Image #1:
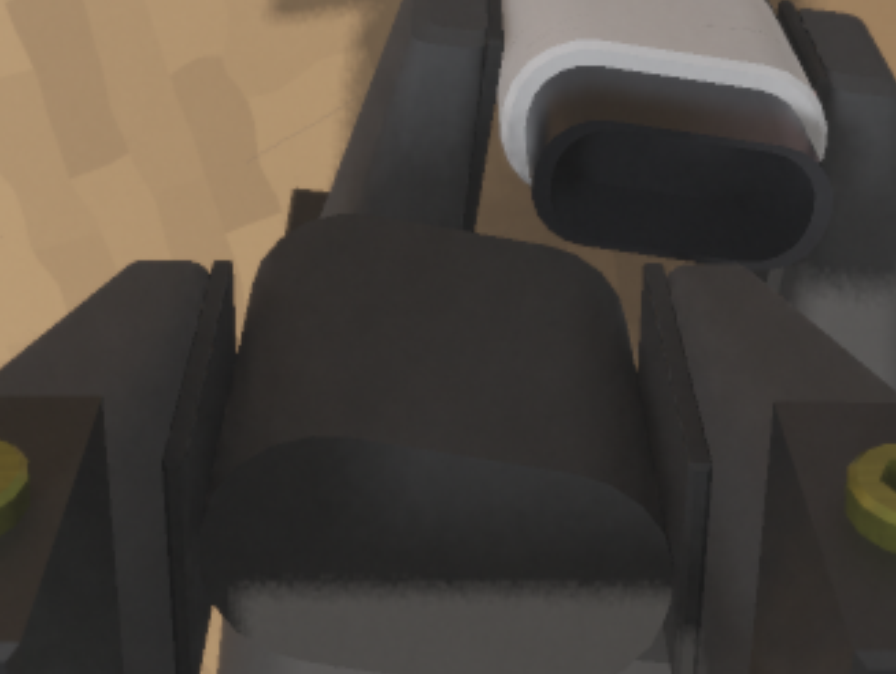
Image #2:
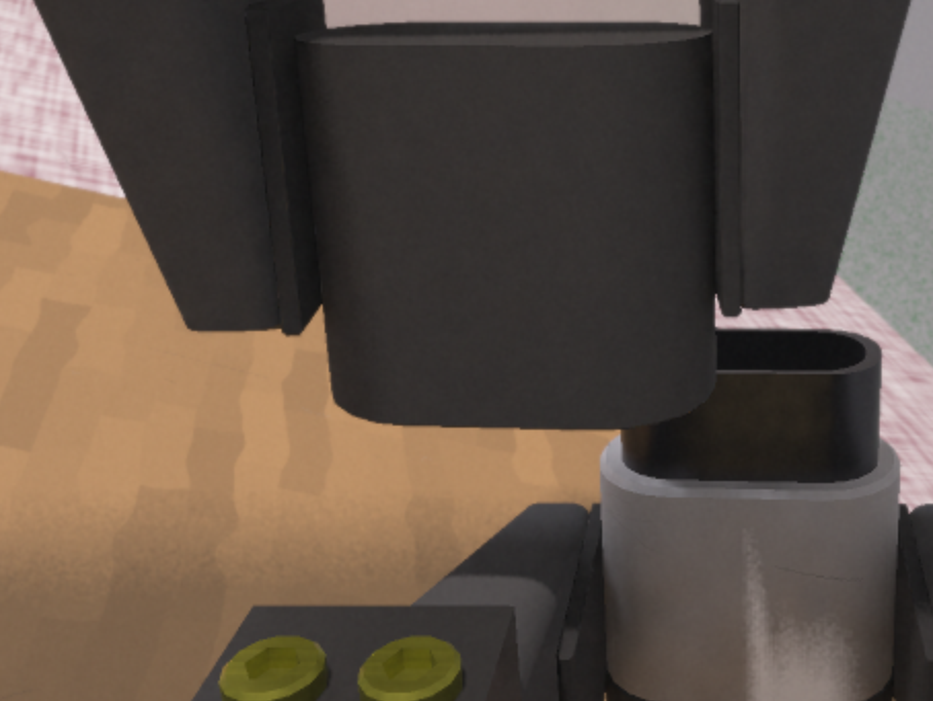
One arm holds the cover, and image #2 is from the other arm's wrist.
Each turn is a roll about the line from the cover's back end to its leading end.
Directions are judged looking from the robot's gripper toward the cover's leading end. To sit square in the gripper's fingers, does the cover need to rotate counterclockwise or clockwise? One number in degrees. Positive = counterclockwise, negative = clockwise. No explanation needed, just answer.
11

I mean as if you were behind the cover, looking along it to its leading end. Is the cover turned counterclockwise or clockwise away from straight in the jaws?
Clockwise

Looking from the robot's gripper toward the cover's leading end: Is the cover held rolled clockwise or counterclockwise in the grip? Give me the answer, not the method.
Clockwise
